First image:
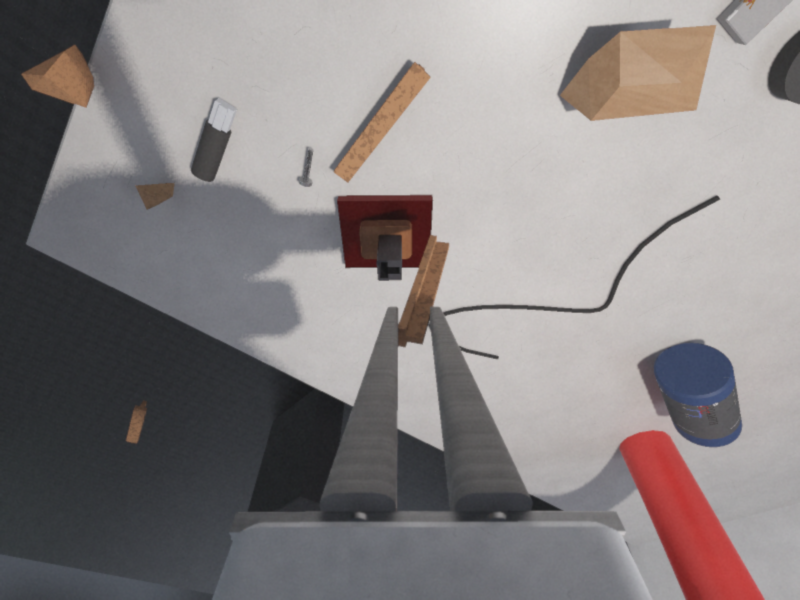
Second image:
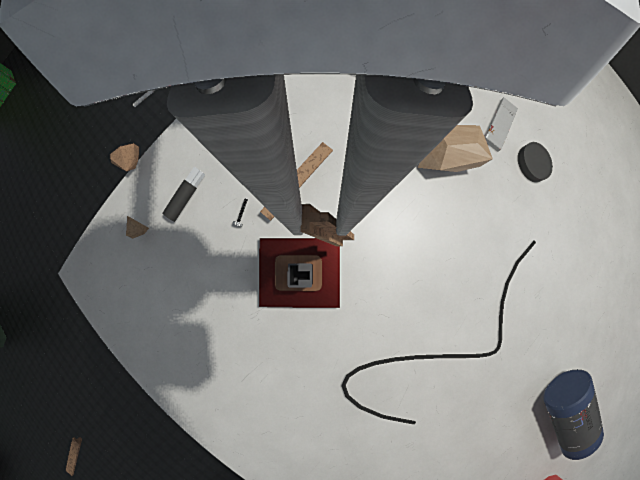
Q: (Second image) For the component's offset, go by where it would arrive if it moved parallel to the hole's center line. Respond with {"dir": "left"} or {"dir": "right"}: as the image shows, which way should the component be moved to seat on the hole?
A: {"dir": "left"}
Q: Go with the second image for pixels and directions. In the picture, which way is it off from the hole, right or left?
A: right
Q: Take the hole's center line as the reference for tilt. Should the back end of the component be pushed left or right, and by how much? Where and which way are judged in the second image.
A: Right, 14°
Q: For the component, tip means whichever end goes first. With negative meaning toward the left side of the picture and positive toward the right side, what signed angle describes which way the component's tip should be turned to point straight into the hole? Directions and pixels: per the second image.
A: -14°
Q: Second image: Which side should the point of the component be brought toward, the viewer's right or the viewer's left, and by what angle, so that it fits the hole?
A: The viewer's left, 14°
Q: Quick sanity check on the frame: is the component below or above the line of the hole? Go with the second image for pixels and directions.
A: Above
